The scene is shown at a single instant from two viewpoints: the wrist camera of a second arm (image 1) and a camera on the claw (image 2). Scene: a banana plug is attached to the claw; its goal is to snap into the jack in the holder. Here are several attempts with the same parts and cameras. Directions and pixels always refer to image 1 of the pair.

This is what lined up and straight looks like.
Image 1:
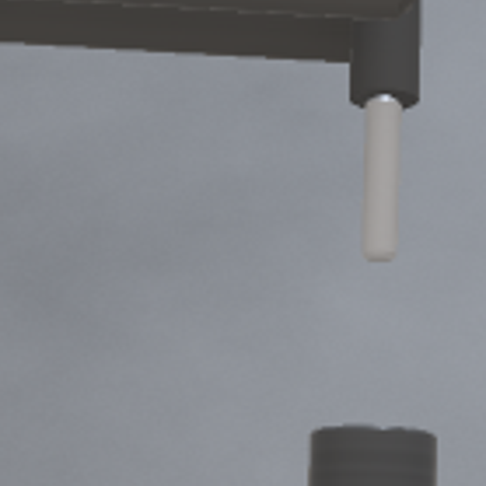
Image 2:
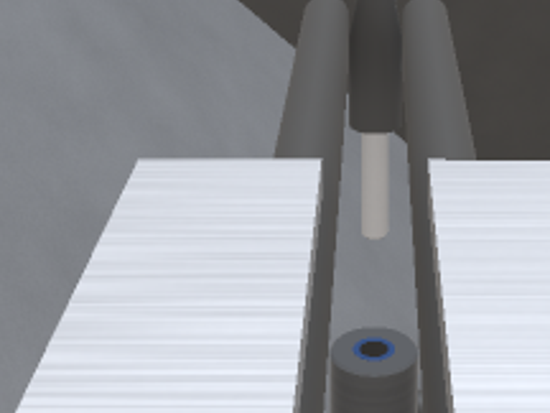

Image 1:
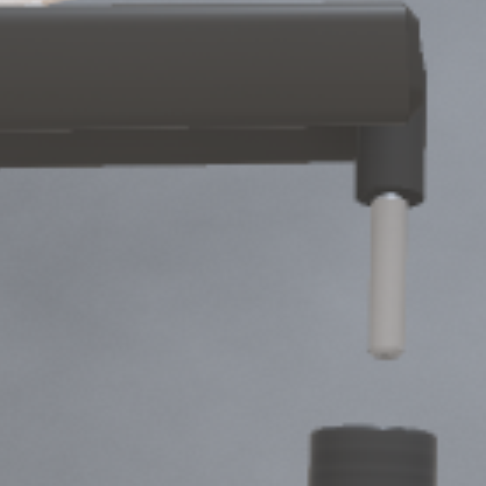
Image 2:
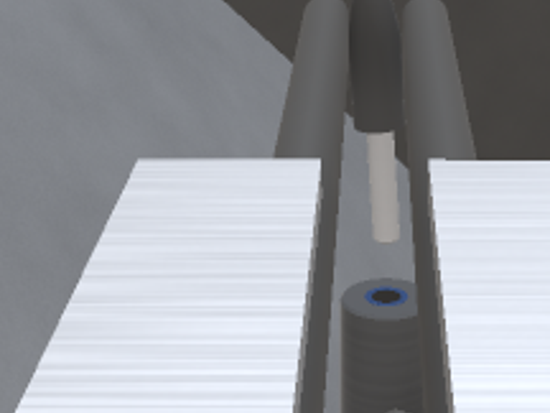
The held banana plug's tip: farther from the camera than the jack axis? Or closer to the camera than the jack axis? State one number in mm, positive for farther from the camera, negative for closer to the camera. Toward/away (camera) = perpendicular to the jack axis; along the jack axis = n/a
0.1
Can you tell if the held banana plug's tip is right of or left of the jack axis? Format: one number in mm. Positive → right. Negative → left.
1.1
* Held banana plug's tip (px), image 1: (386, 356)
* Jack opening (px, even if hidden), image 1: (373, 432)
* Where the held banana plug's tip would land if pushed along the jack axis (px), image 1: (383, 433)
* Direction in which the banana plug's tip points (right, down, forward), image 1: [-0.02, 0.99, -0.17]

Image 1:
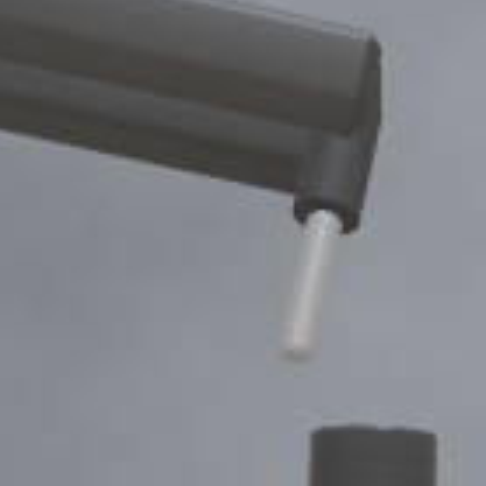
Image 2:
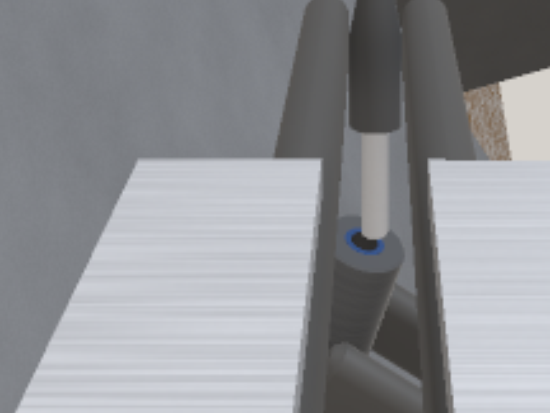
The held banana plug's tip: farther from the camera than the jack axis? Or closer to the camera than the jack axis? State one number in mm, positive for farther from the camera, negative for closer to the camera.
-0.1
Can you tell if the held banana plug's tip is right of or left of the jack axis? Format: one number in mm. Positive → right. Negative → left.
-8.9
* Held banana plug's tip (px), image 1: (294, 357)
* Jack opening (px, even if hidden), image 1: (373, 432)
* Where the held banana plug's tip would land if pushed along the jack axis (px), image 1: (291, 430)
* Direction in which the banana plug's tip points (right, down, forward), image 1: [-0.18, 0.91, -0.38]

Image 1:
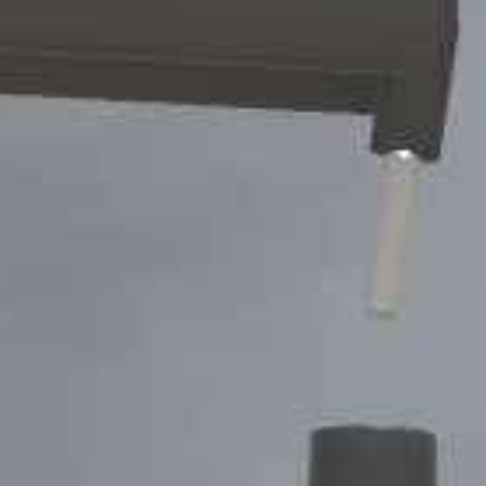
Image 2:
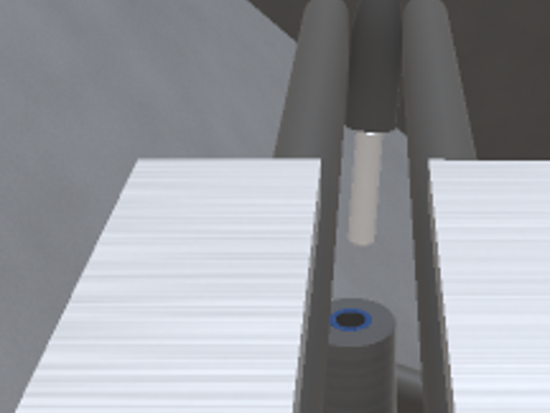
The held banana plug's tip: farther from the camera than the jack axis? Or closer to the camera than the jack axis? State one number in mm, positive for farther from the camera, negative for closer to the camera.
-1.5
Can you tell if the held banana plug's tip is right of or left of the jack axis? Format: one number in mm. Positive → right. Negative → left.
0.2
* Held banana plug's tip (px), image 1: (379, 316)
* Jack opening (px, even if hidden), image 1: (373, 432)
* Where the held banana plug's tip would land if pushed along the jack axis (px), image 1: (375, 431)
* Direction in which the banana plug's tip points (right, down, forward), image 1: [-0.15, 0.99, -0.04]

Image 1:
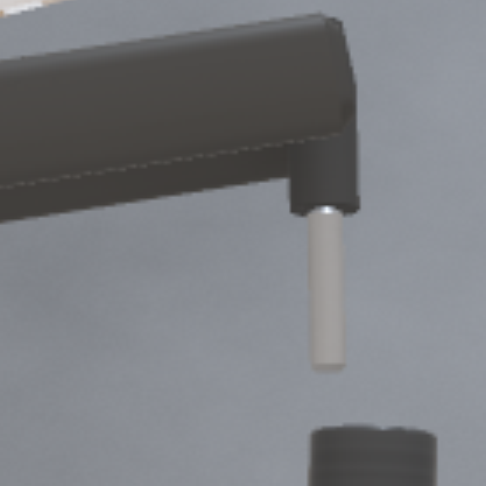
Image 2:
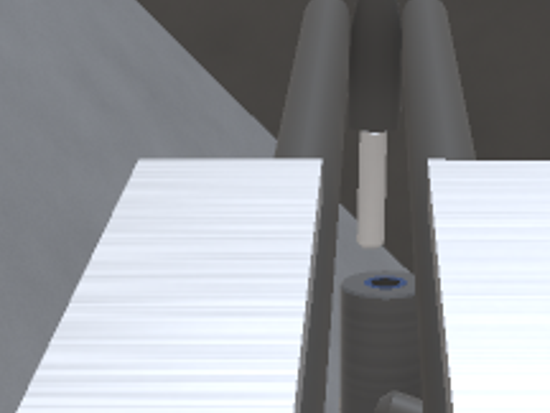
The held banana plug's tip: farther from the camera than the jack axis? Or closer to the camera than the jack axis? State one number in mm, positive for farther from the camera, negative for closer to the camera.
2.0
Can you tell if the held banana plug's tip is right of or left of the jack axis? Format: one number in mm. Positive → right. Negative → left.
-5.1
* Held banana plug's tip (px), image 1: (328, 371)
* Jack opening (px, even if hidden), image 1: (373, 432)
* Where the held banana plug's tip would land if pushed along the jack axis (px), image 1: (326, 433)
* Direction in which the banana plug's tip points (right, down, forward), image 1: [0.03, 1.00, -0.07]
